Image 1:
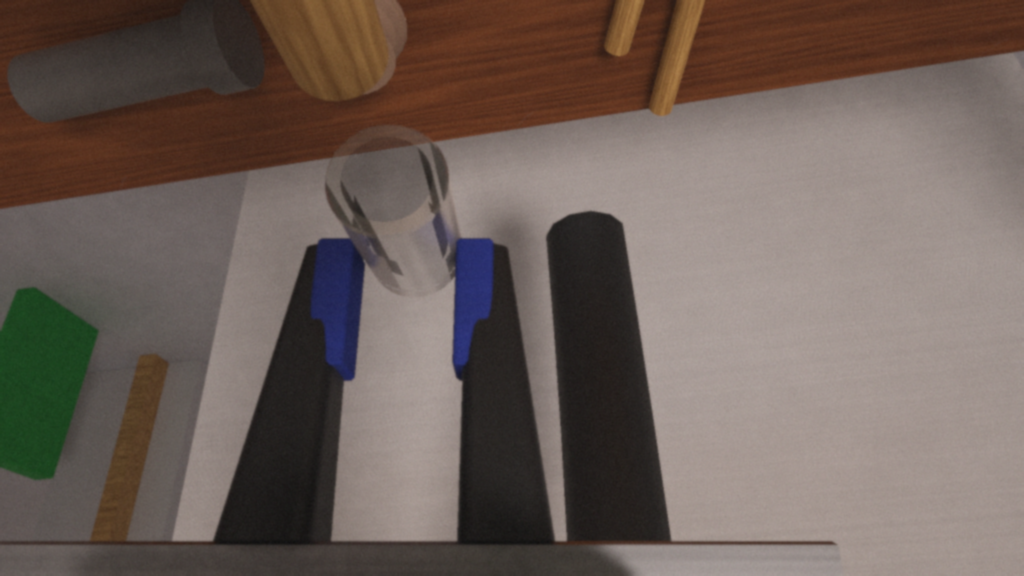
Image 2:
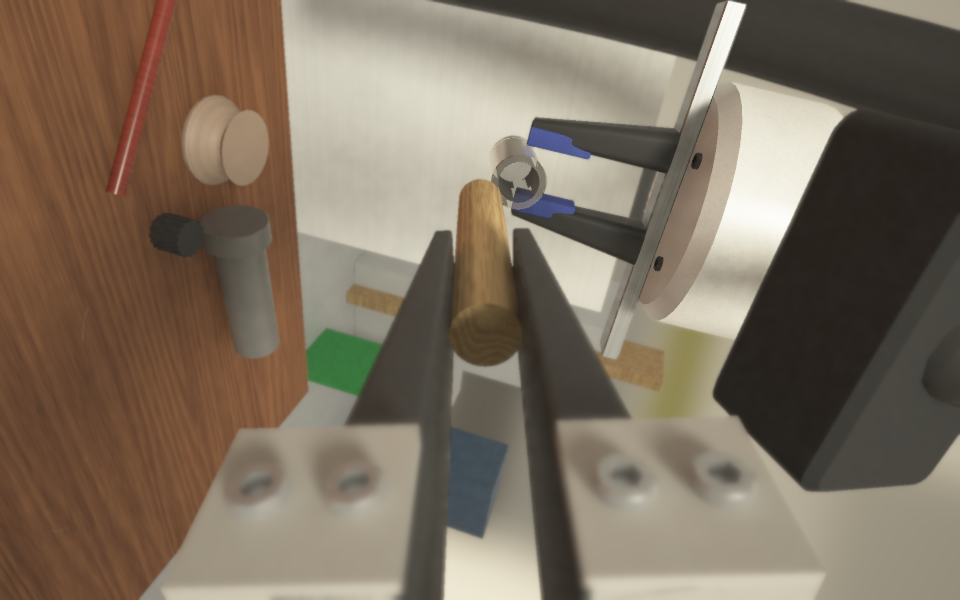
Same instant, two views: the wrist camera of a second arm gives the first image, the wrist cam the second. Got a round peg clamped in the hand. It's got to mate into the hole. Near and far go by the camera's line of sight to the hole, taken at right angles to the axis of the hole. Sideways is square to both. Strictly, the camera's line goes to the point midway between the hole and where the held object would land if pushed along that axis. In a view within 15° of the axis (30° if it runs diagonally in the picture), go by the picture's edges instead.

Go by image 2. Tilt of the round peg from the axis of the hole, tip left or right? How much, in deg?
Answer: 0 degrees
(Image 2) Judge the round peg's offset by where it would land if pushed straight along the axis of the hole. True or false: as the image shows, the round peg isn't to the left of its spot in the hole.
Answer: False
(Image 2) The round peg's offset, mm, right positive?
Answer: -12 mm
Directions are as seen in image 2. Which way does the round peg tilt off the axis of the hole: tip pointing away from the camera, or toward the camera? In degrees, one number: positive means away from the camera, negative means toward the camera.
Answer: -1
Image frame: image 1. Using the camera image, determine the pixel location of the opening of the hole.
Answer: [386, 178]
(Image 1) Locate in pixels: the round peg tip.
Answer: [339, 56]
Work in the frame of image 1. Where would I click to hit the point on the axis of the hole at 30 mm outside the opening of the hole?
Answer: [331, 42]
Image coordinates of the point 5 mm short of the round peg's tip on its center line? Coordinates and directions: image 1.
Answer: [328, 31]
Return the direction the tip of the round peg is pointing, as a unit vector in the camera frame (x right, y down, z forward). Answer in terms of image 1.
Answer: [0.01, 0.27, 0.96]
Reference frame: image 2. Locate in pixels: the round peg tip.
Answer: [480, 200]
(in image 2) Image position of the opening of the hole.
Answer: [518, 182]
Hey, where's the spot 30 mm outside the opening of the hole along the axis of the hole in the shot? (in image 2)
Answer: [527, 212]
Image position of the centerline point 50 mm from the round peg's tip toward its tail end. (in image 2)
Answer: [483, 271]
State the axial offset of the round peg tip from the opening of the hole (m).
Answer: 0.012 m
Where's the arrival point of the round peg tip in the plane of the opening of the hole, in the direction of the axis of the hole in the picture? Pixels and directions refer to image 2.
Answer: [479, 189]
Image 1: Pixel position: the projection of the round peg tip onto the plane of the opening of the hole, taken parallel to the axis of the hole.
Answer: [358, 105]
